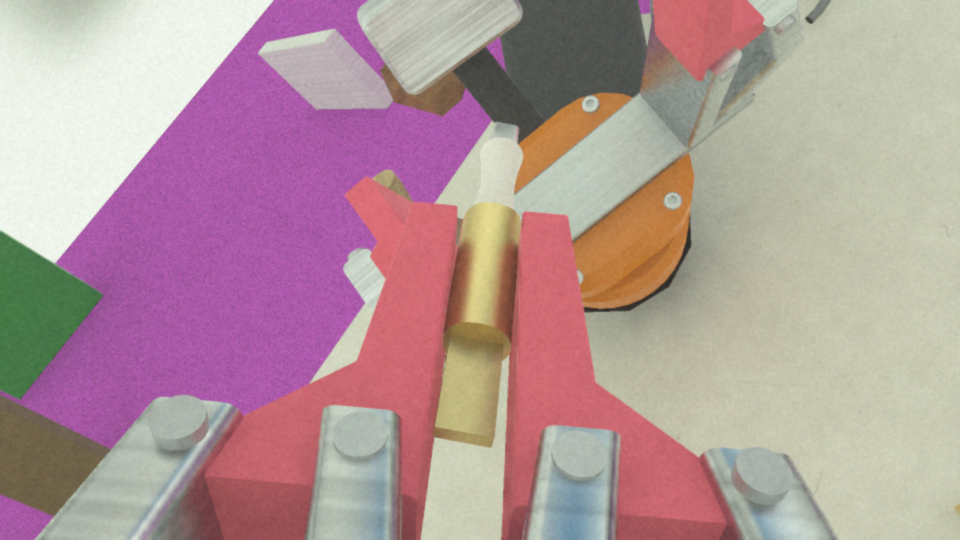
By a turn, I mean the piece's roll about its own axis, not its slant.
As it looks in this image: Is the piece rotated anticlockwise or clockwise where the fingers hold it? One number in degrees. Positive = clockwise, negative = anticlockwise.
+6
